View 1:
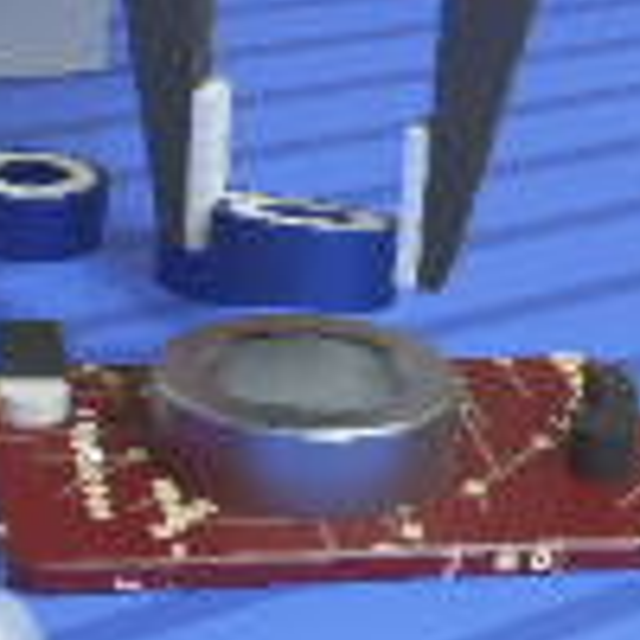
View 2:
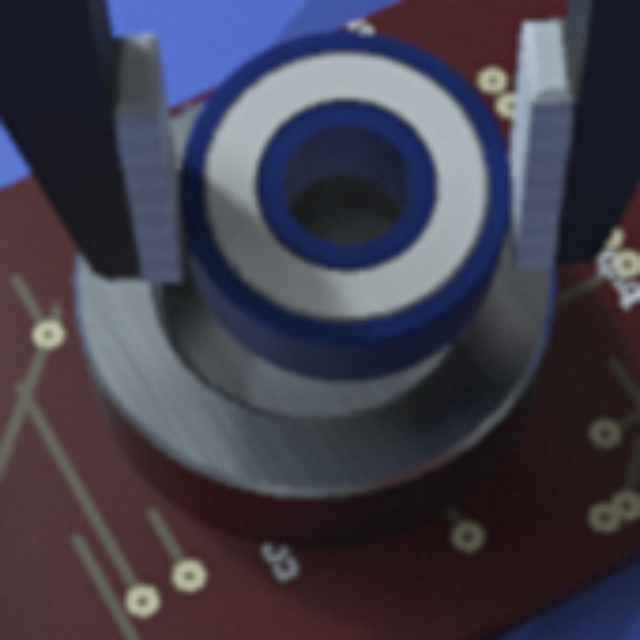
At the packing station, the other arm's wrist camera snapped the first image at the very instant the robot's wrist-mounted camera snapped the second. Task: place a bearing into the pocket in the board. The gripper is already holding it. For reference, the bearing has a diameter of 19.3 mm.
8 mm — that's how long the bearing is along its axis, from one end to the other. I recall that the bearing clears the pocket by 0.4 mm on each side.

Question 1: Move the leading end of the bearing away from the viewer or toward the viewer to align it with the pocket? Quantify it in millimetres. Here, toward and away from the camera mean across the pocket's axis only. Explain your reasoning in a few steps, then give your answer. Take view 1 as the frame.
View 1: lower end at [298, 293], pocket at [308, 368]
View 2: lower end at [344, 230], pocket at [315, 272]
Let g be the gap along the axis, d the offset away from view 1's camera, and s the offset to the right in view 1
s ≈ -1.5 mm
In view 1 it looks 7.4 mm out along the axis: 0.92 g + 0.39 d = 7.4
In view 2 it looks 2.5 mm out along the axis: 0.49 g - 0.84 d - 0.22 s = 2.5
Solving: g = 7.3 mm, d = 1.7 mm
Answer: Toward, 1.7 mm

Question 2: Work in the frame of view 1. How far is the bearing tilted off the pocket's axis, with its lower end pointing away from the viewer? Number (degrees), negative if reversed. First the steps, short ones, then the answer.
If it were straight, the bearing would be seen about 69° from end-on
It's seen about 80° from end-on
Its top leans 80 - 69 = 11° away from the viewer, so its lower end points toward the viewer
Answer: -11

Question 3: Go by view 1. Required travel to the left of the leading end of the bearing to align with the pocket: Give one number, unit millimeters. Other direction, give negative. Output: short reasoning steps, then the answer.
Lower end at [298, 293], pocket at [308, 368]
Gap along the axis ≈ 7.3 mm
Pushed straight in, it lands at [293, 361]
Its miss has a component of 15.3 px to the left
Scale that way ≈ 10.0 px/mm
Offset = 15.3 / 10.0 = 1.5 mm
Answer: -1.5
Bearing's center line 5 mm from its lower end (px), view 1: [304, 244]
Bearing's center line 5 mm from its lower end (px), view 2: [346, 202]
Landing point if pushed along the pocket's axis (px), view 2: [345, 288]
